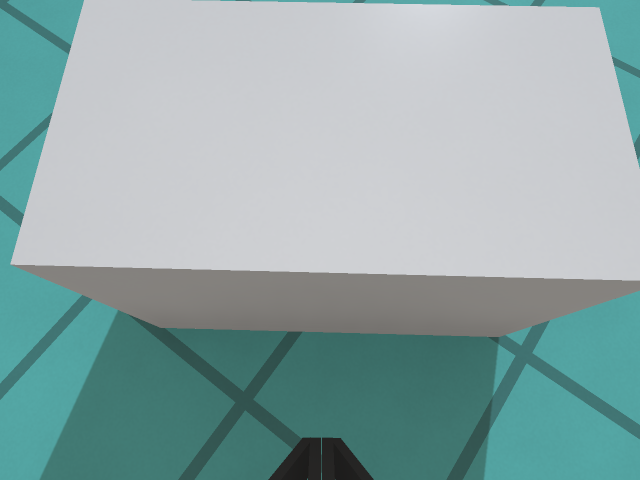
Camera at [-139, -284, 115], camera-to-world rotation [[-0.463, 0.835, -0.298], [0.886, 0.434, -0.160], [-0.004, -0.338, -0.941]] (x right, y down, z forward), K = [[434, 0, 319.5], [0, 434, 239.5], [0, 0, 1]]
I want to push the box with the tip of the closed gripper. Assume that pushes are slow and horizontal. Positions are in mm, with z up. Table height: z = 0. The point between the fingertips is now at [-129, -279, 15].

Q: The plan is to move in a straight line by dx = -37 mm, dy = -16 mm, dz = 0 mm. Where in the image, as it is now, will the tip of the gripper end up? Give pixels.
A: [334, 266]

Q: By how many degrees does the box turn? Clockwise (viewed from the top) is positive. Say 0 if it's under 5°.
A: 0

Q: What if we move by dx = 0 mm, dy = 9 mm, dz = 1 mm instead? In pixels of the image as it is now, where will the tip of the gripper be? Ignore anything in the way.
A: [358, 474]
